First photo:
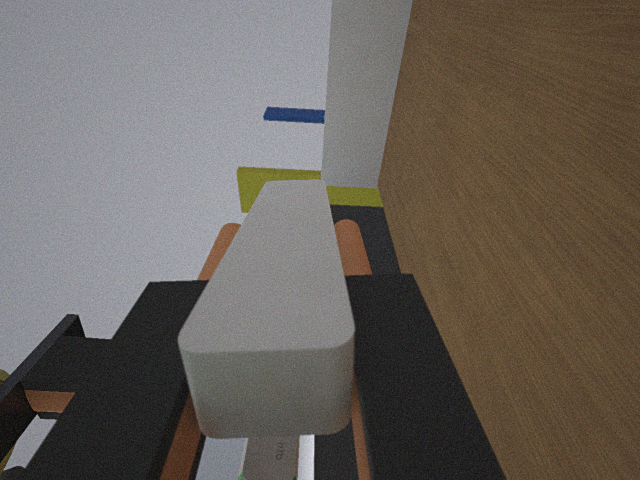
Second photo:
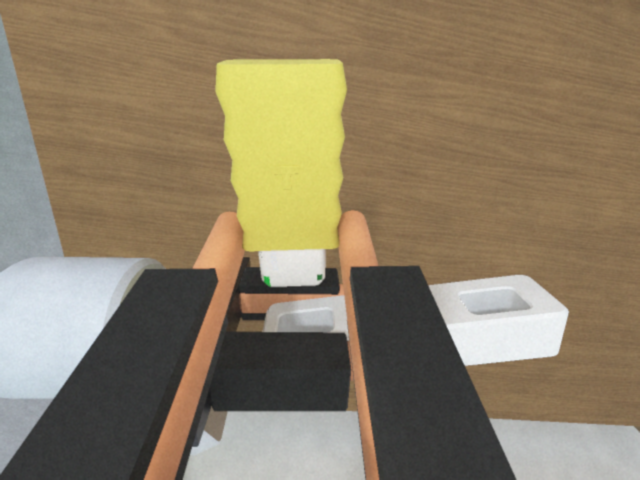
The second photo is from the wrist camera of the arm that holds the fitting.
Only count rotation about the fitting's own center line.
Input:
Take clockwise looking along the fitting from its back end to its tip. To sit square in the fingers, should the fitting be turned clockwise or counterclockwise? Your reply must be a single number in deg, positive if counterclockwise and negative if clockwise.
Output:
-2

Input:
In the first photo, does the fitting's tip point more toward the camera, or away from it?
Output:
Toward
